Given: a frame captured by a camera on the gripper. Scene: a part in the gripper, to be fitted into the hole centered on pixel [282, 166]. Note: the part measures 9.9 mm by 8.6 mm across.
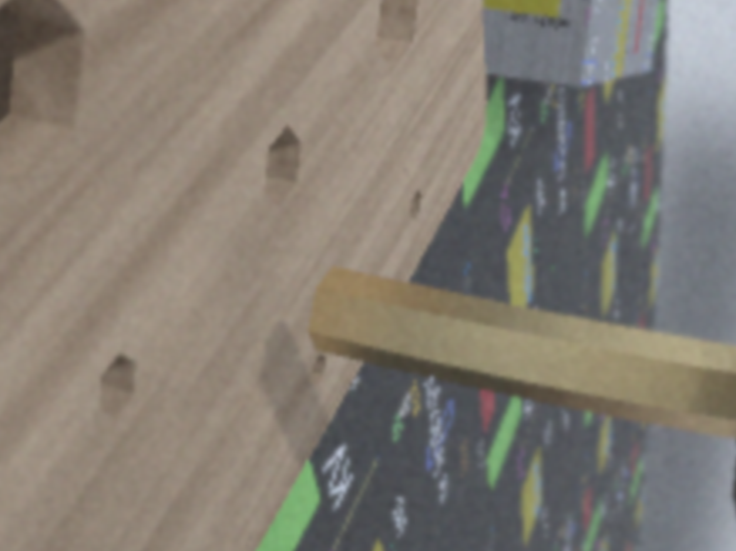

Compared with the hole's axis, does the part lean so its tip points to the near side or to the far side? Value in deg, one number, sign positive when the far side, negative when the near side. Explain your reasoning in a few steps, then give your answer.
Tip at (324, 308)
30 mm back along its center line: (586, 365)
If it were straight, that would be at (584, 362)
The difference has a component of 3.2 px to the far side
At about 1.6 px/mm, that's 3.2 / 1.6 = 2.0 mm
Its rear end leans asin(2.0 / 30) = 4° that way, so its tip points to the near side
Final answer: -4
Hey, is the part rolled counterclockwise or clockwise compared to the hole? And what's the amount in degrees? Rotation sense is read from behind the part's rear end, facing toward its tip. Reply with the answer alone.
Clockwise, 12 degrees
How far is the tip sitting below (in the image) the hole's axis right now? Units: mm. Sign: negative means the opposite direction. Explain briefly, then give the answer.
Tip at (324, 308), hole at (282, 166)
Gap along the axis ≈ 9.9 mm
Pushed straight in, it lands at (246, 289)
Its miss has a component of 128.2 px toward the bottom of the picture
Scale that way ≈ 8.46 px/mm
Offset = 128.2 / 8.46 = 15.2 mm
Final answer: +15.2
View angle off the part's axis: 72 degrees
